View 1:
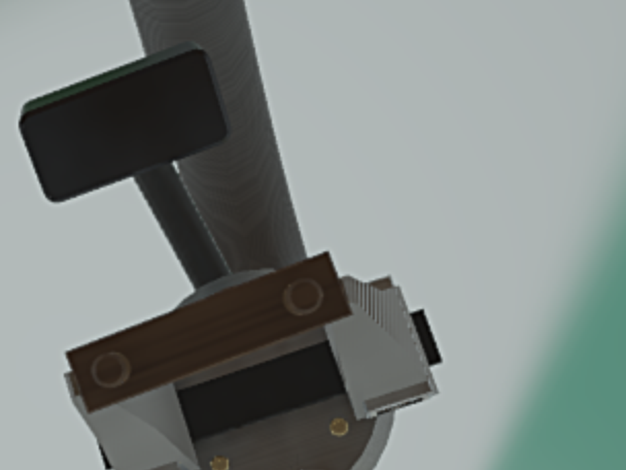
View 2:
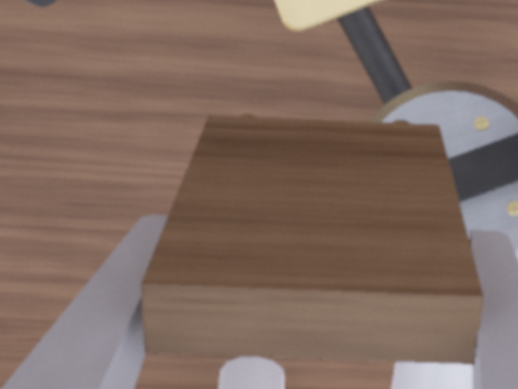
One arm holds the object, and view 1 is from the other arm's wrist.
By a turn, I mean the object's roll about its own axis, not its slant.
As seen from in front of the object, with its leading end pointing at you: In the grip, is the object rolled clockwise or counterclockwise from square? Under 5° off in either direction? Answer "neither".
neither
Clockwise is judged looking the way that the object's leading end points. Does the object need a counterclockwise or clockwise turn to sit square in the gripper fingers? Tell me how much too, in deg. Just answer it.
Counterclockwise, 2°
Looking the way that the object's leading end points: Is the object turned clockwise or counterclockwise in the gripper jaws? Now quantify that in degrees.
Clockwise, 2°
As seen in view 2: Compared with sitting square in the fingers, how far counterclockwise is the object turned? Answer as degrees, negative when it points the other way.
-2
